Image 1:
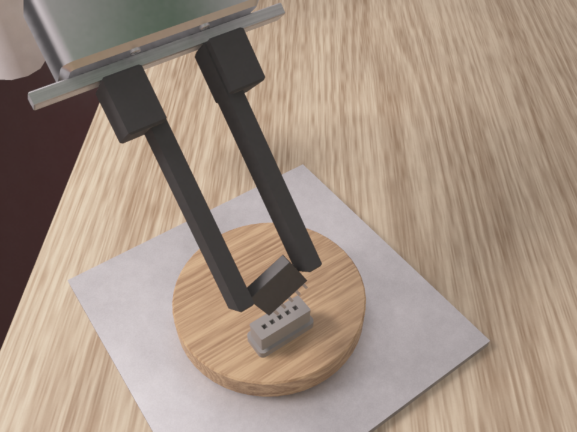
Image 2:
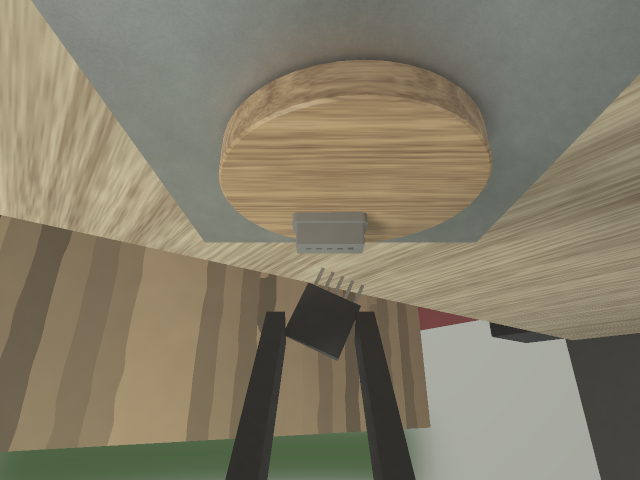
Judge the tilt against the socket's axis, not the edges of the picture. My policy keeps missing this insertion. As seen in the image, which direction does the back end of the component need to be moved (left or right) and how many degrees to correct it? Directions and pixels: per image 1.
Right, 20.6 degrees

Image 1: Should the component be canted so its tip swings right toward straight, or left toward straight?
Left

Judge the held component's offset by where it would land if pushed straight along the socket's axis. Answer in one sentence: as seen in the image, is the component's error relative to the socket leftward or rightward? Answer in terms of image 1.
Its error is rightward.

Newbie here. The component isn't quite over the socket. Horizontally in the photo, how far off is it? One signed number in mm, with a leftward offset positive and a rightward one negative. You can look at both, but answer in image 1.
-6.3 mm

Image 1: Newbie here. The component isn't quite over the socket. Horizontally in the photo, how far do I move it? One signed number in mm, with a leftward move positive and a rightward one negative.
+6.3 mm

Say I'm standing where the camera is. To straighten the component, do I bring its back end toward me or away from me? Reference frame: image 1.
Away

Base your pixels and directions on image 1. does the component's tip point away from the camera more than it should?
yes

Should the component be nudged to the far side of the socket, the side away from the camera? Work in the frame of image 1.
No
